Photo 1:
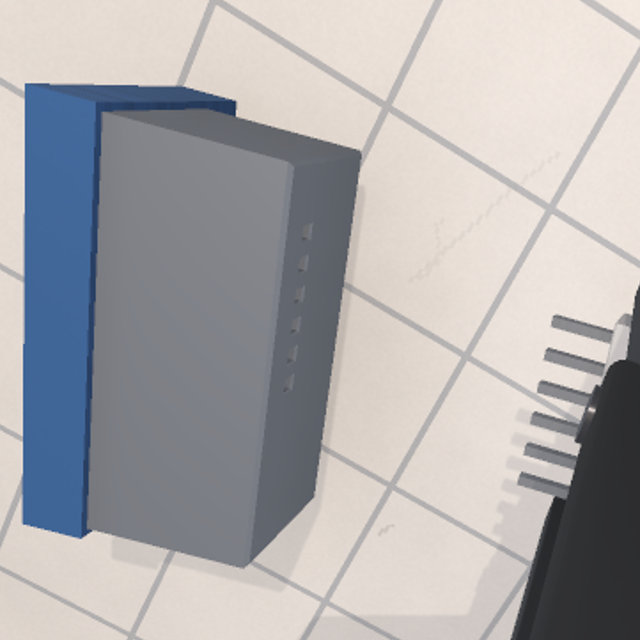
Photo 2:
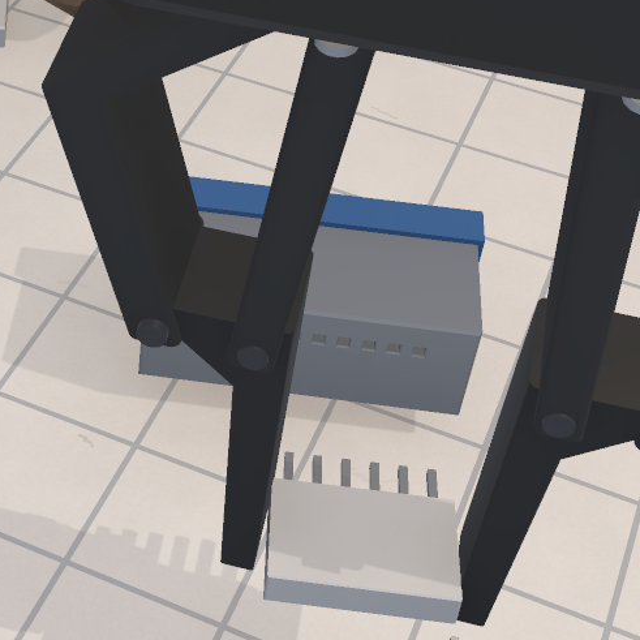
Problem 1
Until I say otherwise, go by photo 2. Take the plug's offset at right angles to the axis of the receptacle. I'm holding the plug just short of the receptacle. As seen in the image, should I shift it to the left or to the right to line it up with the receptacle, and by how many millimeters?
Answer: To the left, 1 mm

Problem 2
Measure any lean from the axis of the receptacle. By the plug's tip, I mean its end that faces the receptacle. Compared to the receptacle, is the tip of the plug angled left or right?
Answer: Left.

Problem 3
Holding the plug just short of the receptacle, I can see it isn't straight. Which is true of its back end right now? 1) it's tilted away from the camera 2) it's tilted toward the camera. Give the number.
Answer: 2

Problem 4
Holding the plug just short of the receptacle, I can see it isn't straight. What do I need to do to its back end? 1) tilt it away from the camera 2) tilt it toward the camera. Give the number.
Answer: 1

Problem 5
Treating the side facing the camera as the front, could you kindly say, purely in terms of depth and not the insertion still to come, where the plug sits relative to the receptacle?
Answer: In front of it

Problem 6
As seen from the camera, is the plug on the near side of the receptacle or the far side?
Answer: near
